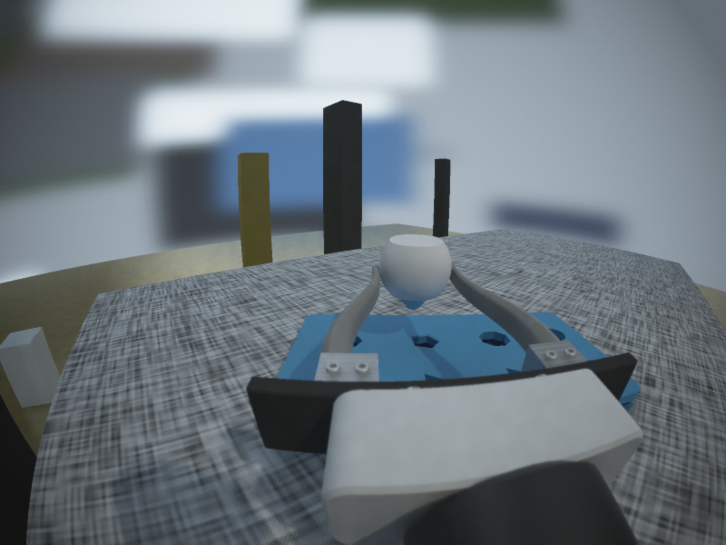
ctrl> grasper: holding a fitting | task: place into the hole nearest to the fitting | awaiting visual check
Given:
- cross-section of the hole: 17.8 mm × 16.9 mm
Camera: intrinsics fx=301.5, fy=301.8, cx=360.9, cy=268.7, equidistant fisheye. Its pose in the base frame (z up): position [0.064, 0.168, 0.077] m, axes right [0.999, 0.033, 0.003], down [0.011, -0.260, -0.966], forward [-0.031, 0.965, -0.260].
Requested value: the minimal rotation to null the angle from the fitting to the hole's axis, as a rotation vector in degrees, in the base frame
[-4, 1, 0]
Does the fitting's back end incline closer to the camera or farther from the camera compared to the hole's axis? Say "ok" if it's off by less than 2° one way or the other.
Closer
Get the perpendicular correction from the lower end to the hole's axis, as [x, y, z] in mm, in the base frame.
[9.6, 0.3, 0.0]
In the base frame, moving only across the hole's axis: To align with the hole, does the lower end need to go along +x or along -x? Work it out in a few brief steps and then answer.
Move right ≈ 9.4 mm, along [0.98, -0.18, 0.00]
Move farther from the camera ≈ 2.0 mm, along [0.18, 0.98, 0.00]
x: 9.4 × 0.98 + 2.0 × 0.18 = 9.6 mm
=> +x
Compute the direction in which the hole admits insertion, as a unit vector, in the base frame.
[0.00, 0.00, -1.00]
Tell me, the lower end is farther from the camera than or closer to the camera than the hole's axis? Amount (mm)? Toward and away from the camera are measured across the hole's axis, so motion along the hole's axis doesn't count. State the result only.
Closer, 2.0 mm
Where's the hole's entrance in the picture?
[425, 340]
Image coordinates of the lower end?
[413, 307]
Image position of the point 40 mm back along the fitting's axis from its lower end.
[416, 245]
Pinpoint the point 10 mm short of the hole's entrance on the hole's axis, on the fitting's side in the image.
[426, 327]
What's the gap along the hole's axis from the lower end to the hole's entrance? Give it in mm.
23.9 mm
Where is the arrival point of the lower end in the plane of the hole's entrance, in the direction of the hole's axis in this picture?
[410, 341]
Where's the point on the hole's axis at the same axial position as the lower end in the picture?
[428, 307]
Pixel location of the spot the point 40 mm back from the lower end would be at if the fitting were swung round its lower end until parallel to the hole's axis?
[416, 244]
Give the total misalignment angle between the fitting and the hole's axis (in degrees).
4°
